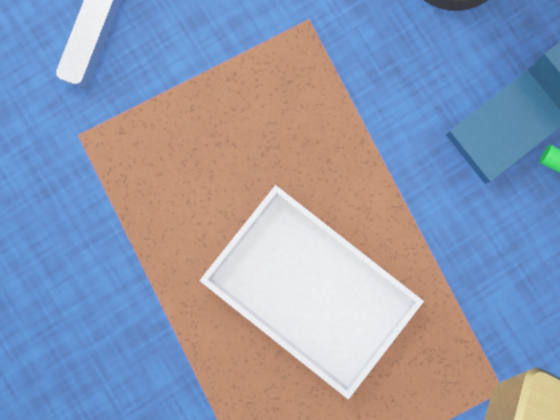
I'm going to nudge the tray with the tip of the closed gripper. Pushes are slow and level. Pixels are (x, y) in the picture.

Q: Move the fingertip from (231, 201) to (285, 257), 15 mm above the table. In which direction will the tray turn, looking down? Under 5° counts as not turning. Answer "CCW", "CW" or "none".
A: none
